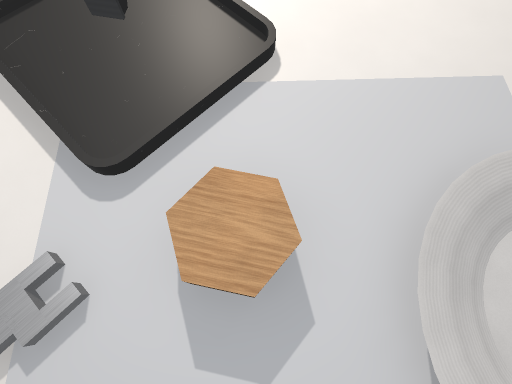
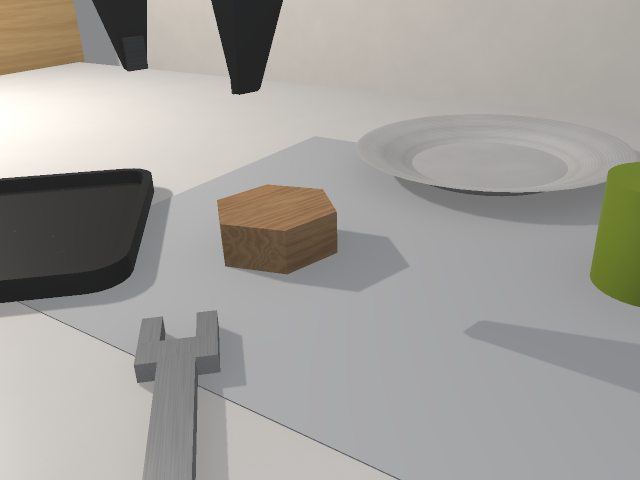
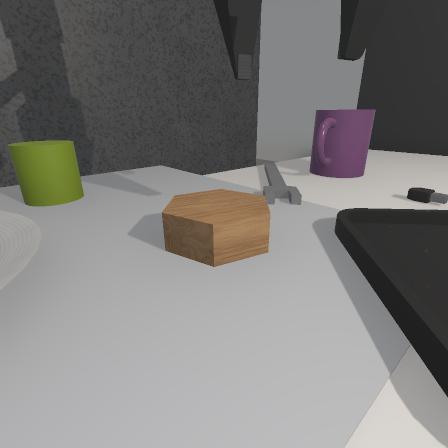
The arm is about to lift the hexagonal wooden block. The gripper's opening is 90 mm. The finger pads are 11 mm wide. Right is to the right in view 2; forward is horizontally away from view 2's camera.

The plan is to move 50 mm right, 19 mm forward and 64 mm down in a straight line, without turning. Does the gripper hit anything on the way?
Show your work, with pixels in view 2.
Path of the gripper's tip: (185, 79) to (300, 192)
Height above the table: 102 mm to 38 mm
Nothing is in the way.
Answer: No
